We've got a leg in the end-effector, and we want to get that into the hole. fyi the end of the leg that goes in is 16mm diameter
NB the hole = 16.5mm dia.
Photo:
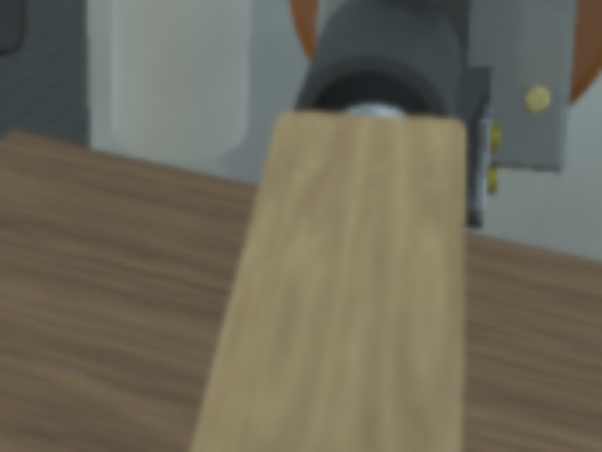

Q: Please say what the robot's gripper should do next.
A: Swing the leg's rear end 2 degrees to the left and 7 degrees further from the camera, pivoting on its tip. Shift the leg 1.3 mm to the left and 1.3 mm further from the camera. Then slide it straight in.
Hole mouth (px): [370, 128]
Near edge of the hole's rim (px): [384, 72]
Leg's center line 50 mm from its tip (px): [351, 336]
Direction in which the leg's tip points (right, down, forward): [0.06, -0.29, 0.96]
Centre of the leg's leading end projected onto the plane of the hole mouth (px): [382, 122]
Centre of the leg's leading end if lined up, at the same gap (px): [360, 169]
